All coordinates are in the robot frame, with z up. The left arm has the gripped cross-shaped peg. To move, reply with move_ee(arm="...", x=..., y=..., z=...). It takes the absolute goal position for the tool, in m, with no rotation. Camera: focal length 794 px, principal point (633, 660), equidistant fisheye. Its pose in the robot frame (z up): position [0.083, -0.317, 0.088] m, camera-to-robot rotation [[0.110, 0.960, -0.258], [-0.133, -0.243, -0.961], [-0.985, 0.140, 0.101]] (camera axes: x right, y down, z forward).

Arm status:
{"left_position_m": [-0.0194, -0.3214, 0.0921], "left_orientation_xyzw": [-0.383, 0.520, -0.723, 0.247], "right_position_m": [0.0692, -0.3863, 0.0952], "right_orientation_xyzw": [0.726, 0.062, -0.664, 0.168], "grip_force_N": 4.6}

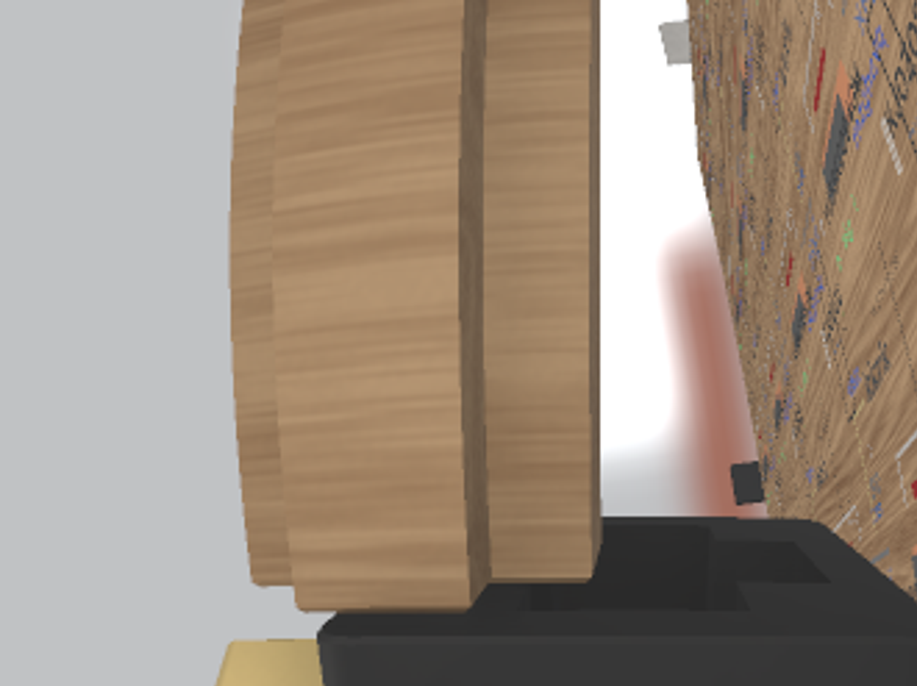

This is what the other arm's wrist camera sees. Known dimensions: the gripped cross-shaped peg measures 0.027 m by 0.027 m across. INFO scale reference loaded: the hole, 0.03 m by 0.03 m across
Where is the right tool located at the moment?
[0.0692, -0.3863, 0.0952]
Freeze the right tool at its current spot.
move_ee(arm="right", x=0.0692, y=-0.3863, z=0.0952)
